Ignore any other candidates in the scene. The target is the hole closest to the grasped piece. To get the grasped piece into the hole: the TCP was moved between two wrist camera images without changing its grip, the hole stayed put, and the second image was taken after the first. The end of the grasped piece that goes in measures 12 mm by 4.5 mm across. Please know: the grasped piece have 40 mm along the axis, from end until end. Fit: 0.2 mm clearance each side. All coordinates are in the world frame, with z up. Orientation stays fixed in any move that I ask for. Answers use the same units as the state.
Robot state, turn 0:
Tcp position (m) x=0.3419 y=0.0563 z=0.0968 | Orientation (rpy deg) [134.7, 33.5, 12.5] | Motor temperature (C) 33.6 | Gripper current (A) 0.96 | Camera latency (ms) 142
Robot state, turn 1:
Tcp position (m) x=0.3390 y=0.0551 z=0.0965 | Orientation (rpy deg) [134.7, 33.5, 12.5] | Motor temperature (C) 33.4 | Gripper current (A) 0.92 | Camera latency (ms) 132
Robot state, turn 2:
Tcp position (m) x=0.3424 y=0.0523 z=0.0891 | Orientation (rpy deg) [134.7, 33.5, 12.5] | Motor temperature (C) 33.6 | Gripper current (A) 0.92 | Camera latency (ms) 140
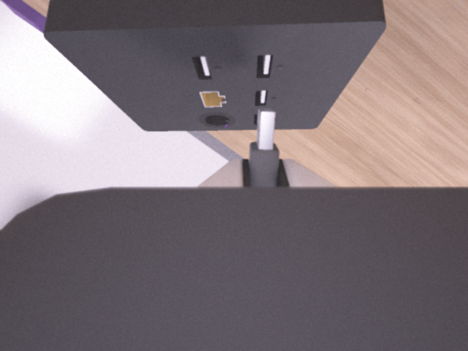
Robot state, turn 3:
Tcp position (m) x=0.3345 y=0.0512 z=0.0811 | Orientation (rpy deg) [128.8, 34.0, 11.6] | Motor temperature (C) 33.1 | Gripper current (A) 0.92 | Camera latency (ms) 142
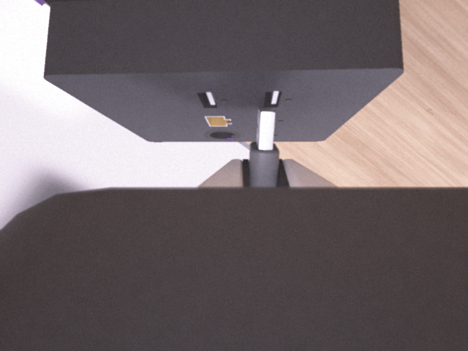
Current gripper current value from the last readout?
0.92 A
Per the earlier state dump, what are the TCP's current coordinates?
x=0.3345 y=0.0512 z=0.0811
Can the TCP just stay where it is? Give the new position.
x=0.3345 y=0.0512 z=0.0811
